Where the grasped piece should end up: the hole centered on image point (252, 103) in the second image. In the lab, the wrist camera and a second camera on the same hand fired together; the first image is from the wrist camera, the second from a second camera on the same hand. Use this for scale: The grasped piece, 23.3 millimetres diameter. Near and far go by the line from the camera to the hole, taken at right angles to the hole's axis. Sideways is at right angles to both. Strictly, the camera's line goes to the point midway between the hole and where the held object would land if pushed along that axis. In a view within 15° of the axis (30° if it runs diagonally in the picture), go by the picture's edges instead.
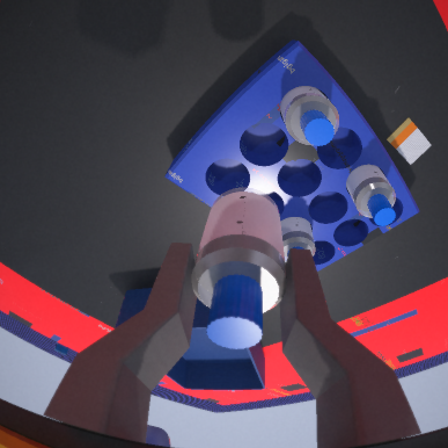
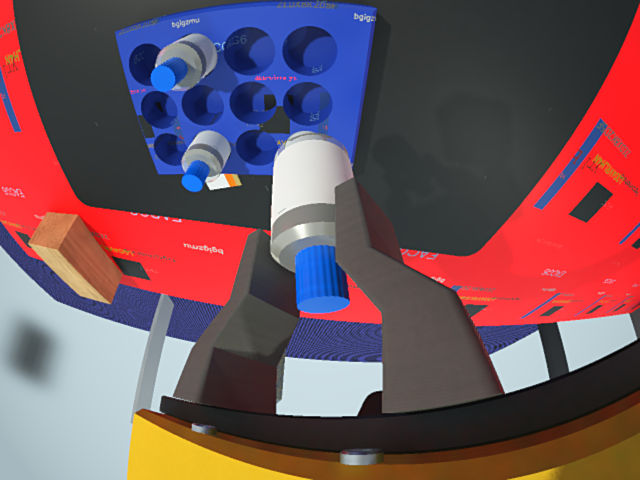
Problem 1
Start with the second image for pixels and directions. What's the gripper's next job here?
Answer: Swing the grasped piece's back end 7.7 deg left and 2.7 deg closer to the camera, pivoting on its leading end. Shift the grasped piece 28.9 mm left and 17.1 mm farther from the camera. Then push it straight in.
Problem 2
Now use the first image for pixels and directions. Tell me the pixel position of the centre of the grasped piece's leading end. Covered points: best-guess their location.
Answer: (244, 216)
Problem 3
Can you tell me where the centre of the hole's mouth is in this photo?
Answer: (299, 178)
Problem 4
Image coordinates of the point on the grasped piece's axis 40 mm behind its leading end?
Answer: (236, 307)
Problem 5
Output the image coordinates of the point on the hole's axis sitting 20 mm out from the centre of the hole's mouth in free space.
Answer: (305, 199)
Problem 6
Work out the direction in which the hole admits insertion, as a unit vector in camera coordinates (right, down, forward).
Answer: [0.03, -0.78, 0.62]
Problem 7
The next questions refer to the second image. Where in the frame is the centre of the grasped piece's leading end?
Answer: (311, 159)
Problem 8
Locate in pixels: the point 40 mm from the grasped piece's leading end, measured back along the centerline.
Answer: (321, 275)
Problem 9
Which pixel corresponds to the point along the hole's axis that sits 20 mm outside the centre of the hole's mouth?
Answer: (242, 121)
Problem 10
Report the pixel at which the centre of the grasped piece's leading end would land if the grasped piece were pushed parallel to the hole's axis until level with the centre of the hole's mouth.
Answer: (318, 93)
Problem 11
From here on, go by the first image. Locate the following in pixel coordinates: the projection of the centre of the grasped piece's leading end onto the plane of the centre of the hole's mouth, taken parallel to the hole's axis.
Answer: (247, 147)
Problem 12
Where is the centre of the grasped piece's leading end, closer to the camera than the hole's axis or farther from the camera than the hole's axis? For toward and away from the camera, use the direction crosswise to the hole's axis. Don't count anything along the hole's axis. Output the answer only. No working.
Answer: closer
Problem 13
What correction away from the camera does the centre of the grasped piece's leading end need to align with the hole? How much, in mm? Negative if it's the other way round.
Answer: +22.7
